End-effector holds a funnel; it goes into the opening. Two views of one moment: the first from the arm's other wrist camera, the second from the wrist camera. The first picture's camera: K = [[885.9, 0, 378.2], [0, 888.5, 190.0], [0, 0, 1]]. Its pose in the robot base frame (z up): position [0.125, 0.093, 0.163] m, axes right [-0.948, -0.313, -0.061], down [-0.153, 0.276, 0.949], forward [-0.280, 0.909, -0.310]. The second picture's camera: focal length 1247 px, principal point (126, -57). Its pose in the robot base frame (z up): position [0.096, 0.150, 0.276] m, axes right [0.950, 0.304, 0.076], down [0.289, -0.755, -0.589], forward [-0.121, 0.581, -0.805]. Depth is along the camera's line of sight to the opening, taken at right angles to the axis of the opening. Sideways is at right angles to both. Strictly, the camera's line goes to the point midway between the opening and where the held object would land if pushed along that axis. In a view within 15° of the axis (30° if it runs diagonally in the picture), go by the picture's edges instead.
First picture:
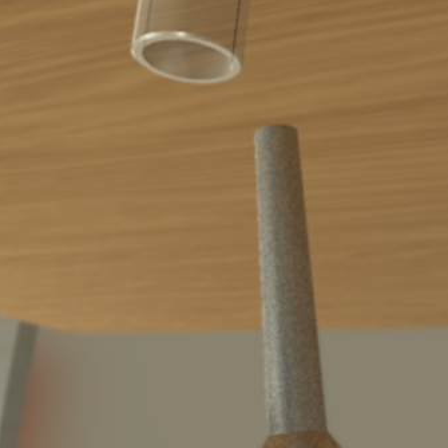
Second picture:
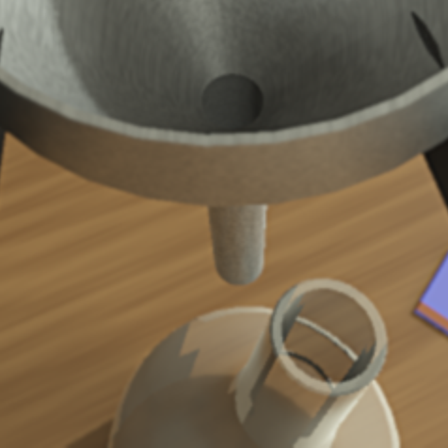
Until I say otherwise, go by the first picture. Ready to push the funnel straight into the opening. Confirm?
No. Tilt the funnel's tail end 9° left, pivoting on its tip. Move the funnel 15 mm left and 4 mm toward the camera. Then push it straight in.
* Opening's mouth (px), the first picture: (187, 60)
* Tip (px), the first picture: (276, 132)
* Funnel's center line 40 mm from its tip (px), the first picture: (294, 392)
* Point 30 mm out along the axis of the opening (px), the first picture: (160, 252)
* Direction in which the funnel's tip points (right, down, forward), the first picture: [-0.10, -0.95, 0.30]
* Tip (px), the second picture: (238, 262)
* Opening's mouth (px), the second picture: (328, 334)
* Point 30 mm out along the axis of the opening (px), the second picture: (379, 251)
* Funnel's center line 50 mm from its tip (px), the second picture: (231, 80)
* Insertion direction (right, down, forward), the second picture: [-0.08, 0.59, 0.80]
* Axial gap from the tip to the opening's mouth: 8 mm
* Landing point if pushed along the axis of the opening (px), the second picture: (230, 283)
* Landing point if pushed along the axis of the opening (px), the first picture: (281, 85)
